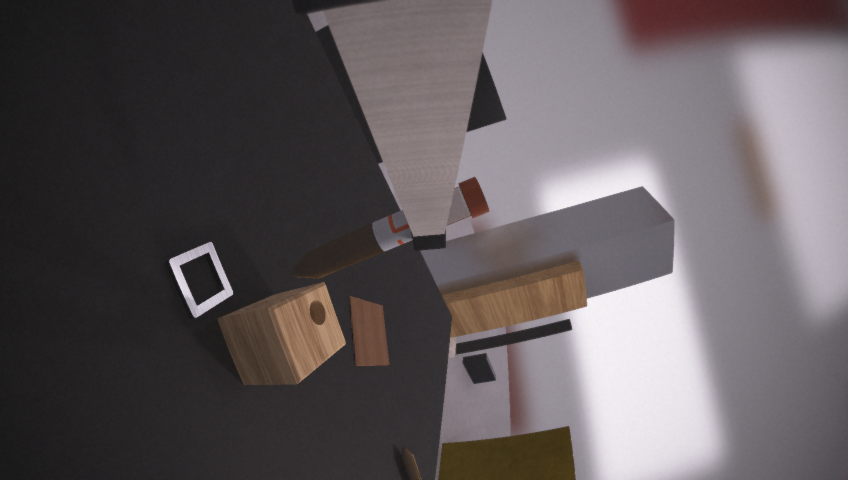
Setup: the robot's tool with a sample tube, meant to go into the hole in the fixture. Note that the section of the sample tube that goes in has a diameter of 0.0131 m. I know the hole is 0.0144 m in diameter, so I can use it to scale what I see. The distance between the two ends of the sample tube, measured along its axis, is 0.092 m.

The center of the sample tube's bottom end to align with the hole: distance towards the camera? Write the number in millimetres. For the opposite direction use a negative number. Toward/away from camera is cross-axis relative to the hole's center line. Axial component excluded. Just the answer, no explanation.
-31.0
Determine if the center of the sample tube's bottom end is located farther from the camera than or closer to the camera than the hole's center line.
Closer
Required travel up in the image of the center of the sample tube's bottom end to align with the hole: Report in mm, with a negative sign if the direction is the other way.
-22.1
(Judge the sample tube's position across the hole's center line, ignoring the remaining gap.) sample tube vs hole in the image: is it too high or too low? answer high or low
high
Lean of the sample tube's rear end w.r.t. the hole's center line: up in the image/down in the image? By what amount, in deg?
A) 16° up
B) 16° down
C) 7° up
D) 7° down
C
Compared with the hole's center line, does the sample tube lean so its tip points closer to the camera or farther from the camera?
Closer
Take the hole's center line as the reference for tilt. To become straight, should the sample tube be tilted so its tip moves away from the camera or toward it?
It should be tilted so its tip moves away from the camera.
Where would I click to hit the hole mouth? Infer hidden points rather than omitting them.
(317, 312)
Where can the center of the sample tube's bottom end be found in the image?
(293, 273)
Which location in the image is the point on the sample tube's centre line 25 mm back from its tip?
(338, 254)
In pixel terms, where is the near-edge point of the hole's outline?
(310, 315)
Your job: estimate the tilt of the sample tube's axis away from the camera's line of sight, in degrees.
60
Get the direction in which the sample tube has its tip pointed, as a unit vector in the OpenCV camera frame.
[-0.92, 0.37, 0.14]
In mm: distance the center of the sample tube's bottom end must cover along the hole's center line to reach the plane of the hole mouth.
15.3 mm
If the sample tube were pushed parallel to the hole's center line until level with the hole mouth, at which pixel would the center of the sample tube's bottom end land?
(271, 280)
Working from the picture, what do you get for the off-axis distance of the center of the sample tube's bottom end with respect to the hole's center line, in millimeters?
38.1
